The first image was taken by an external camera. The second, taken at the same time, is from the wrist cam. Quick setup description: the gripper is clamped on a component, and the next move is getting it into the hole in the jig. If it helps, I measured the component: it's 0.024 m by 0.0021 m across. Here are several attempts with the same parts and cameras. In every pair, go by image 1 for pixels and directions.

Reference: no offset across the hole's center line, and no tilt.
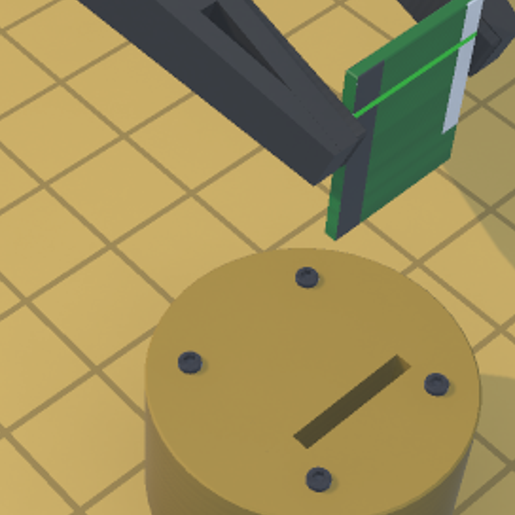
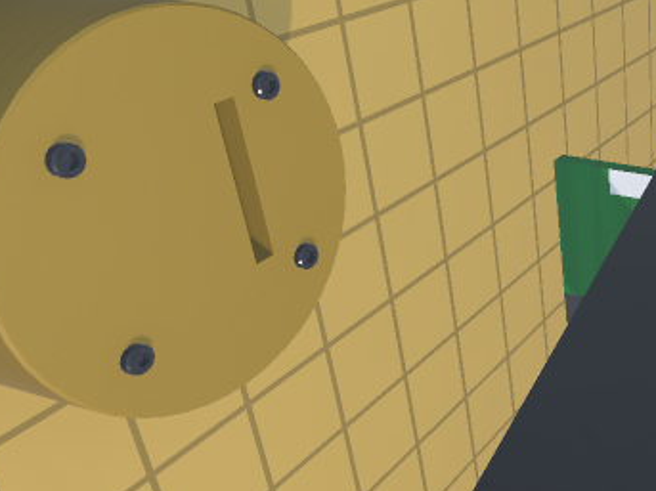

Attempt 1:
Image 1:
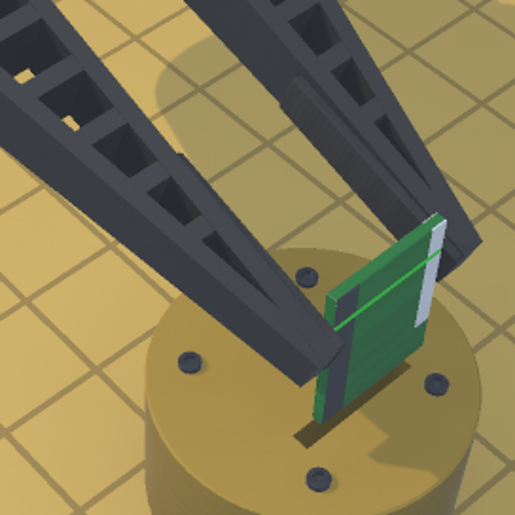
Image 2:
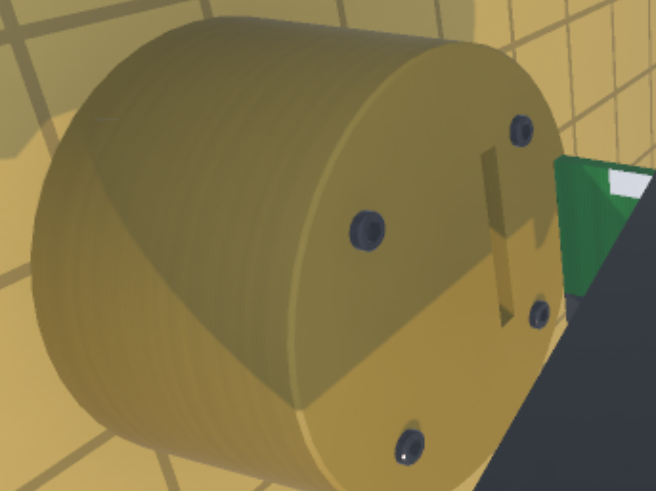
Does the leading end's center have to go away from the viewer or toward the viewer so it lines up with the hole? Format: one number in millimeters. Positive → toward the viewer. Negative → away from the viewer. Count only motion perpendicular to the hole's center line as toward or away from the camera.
-1.3
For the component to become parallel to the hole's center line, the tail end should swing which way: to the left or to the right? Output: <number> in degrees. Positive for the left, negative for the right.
-1

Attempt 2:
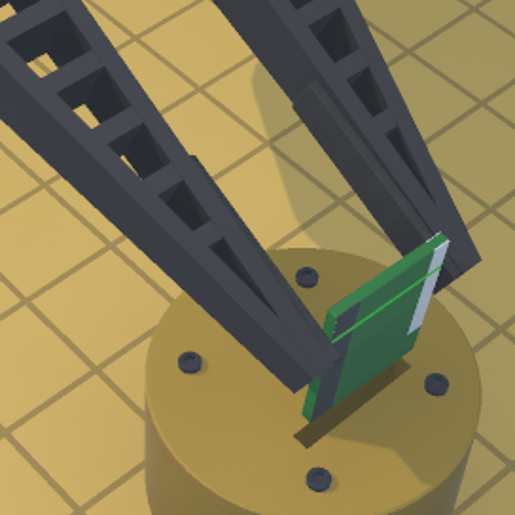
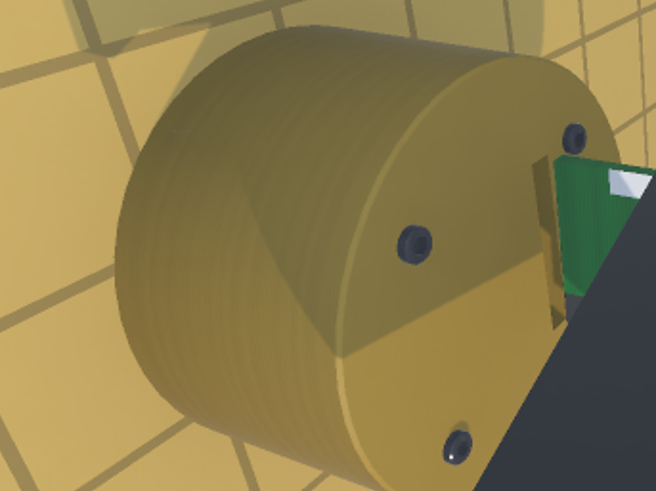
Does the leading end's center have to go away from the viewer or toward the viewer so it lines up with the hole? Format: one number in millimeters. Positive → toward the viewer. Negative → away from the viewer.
2.0
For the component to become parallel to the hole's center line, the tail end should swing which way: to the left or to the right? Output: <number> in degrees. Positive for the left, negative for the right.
4

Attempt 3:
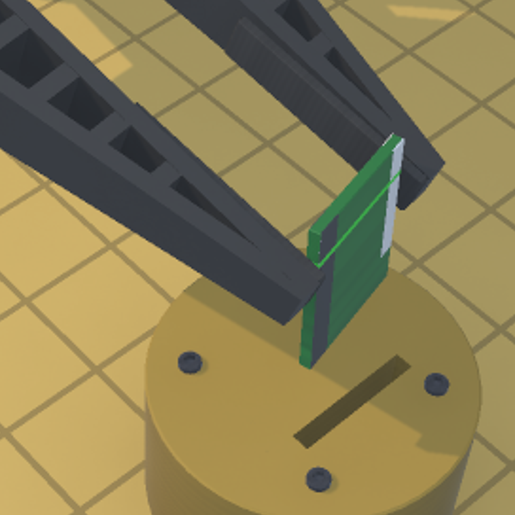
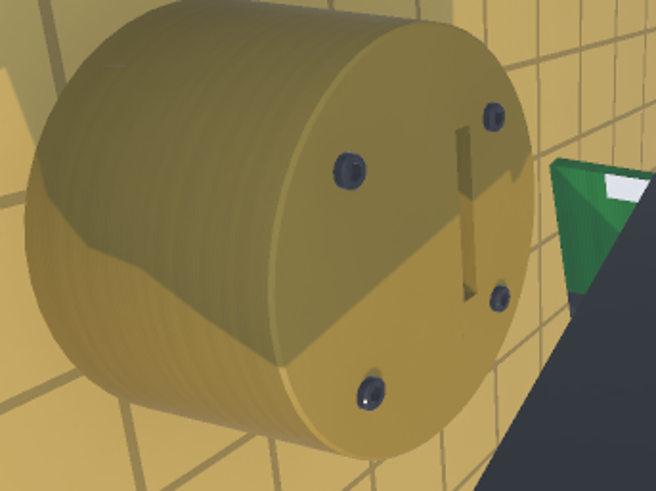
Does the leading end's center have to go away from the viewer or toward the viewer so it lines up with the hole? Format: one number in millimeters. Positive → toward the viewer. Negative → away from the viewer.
3.4
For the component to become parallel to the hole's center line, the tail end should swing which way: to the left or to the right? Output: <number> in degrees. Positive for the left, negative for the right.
-2

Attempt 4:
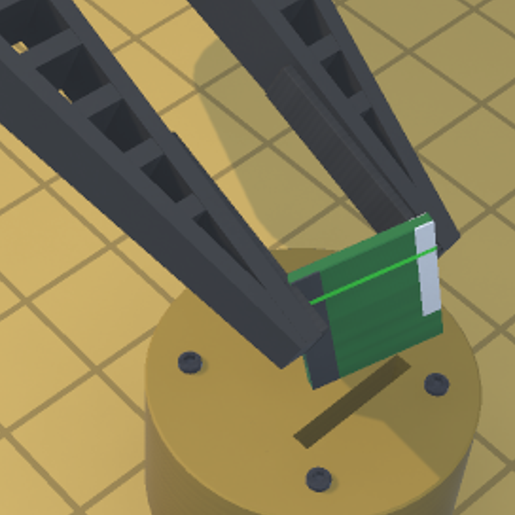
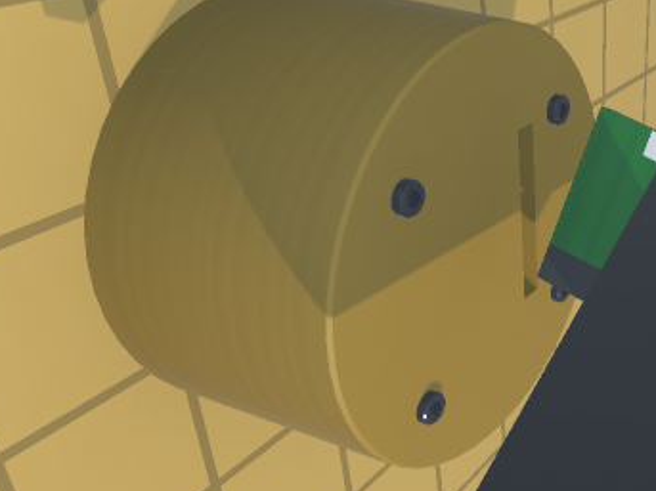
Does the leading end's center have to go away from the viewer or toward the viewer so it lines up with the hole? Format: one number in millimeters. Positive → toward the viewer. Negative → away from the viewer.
4.6
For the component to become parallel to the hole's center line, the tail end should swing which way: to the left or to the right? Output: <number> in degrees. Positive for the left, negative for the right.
-10

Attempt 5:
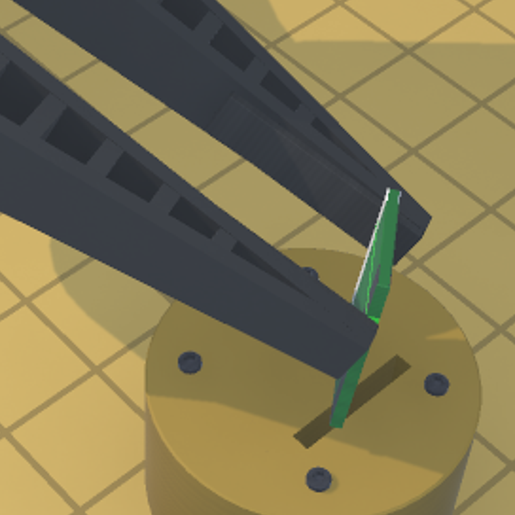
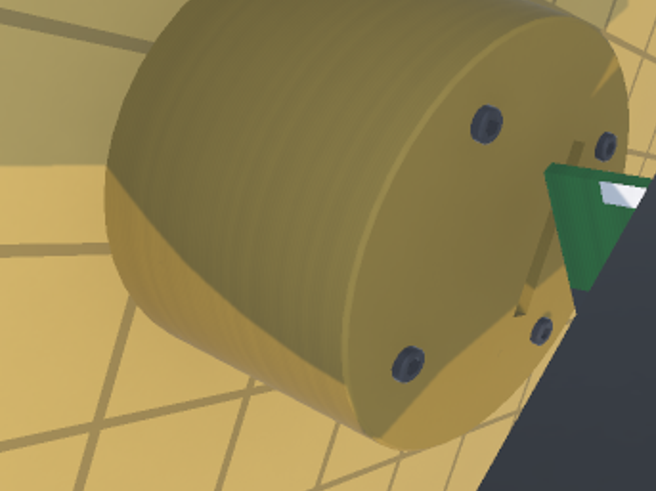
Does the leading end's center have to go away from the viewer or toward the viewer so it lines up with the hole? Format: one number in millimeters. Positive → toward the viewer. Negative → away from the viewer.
1.6
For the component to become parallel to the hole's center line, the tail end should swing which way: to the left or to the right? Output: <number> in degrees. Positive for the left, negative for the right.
7
